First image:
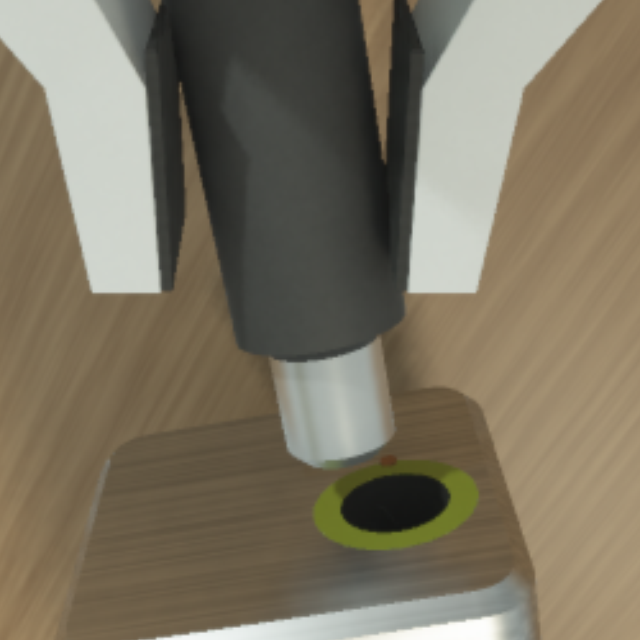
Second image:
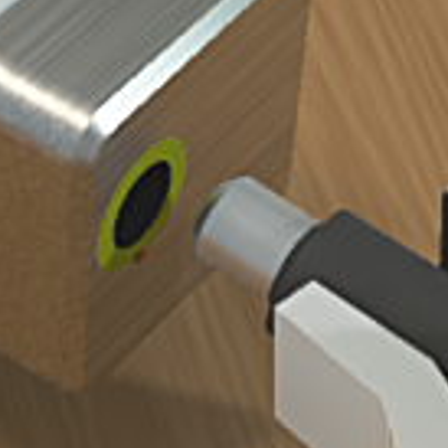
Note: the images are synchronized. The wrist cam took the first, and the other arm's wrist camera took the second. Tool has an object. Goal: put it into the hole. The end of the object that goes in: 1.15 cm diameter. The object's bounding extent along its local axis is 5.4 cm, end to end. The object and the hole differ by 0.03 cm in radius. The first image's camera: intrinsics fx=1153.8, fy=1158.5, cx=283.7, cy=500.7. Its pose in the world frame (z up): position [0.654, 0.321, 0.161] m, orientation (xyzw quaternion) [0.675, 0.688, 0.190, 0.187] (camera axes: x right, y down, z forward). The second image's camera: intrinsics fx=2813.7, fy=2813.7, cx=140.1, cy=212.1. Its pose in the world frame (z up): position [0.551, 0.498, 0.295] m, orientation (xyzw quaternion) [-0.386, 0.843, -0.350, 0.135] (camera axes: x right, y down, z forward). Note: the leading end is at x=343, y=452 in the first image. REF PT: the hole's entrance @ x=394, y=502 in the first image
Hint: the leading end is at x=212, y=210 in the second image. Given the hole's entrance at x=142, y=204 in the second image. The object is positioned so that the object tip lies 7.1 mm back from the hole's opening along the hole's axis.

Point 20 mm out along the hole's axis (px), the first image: x=367, y=332
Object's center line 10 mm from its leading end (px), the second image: x=280, y=254
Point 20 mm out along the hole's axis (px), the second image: x=280, y=282
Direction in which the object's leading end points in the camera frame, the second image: [-0.80, -0.52, 0.31]
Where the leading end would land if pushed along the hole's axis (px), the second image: x=164, y=183
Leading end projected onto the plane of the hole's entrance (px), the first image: x=353, y=509
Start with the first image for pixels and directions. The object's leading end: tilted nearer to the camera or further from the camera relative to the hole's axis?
Nearer
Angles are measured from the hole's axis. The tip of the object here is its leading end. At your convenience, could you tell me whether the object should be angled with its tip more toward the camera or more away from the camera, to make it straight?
Away
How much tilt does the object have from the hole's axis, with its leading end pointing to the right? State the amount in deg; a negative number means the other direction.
0
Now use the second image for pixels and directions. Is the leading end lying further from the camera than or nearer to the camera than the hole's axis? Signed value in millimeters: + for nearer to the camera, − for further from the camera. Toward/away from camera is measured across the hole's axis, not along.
-2.8
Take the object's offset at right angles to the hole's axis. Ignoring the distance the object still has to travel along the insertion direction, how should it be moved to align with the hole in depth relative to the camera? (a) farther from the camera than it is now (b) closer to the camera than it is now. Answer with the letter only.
b
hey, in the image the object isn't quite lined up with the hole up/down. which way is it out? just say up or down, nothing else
up
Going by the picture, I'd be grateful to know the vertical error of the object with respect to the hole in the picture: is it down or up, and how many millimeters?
Up, 3.5 mm
